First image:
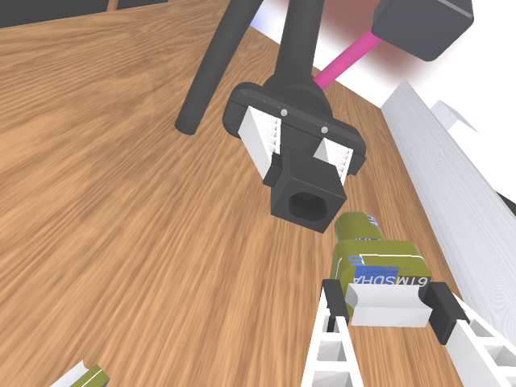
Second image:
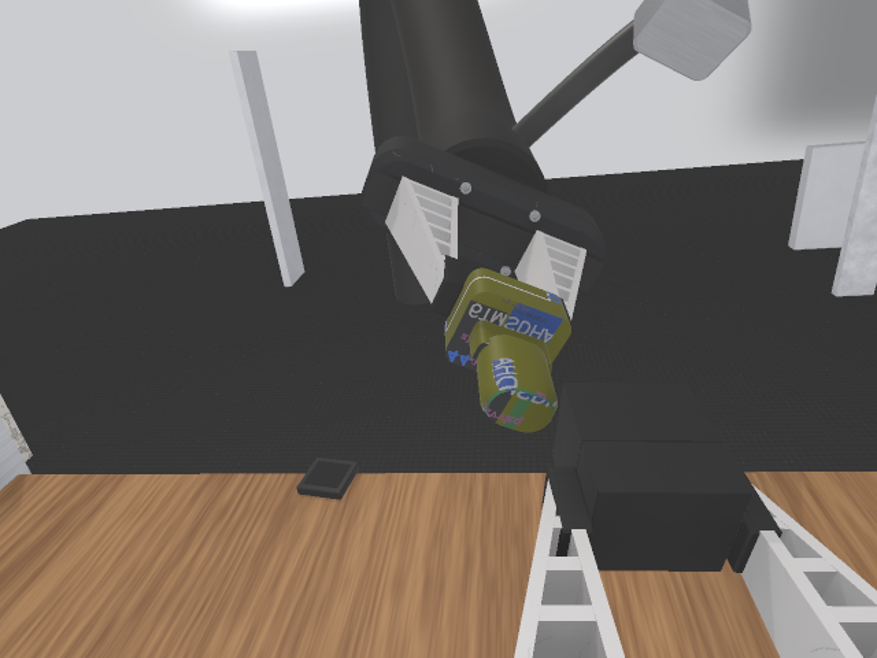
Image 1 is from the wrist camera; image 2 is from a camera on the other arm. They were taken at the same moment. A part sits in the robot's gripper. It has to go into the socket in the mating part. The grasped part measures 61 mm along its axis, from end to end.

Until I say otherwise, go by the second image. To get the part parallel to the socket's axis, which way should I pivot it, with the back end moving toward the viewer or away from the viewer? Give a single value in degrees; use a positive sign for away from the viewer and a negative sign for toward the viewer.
2
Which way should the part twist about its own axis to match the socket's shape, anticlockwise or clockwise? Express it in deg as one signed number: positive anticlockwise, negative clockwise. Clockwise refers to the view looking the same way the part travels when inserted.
-22
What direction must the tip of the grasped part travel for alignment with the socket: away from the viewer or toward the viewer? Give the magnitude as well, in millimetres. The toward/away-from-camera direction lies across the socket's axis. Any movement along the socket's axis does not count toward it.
11 mm away
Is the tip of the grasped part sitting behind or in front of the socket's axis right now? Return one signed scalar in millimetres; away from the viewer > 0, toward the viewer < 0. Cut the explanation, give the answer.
-11
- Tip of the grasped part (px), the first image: [353, 221]
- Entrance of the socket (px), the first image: [307, 207]
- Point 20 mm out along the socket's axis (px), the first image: [311, 231]
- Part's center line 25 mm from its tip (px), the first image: [365, 252]
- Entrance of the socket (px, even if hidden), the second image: [615, 420]
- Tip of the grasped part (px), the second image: [520, 412]
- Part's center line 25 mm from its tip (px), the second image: [510, 357]
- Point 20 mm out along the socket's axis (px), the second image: [597, 376]
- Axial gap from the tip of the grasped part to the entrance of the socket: 1 mm
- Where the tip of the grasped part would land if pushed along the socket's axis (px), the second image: [521, 413]
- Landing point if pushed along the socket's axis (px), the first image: [353, 220]
